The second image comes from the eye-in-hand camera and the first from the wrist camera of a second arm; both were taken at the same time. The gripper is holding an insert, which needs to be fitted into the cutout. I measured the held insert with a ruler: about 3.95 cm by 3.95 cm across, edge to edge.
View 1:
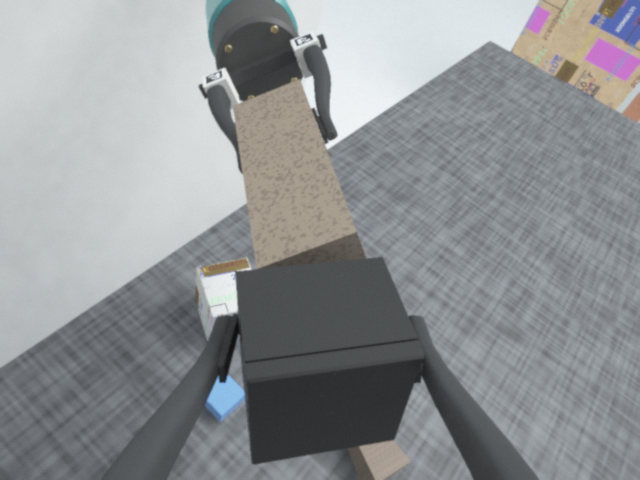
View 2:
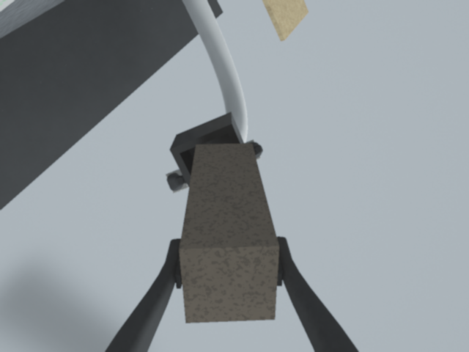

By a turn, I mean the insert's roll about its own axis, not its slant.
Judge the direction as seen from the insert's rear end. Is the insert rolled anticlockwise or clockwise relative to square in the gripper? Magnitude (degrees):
0°
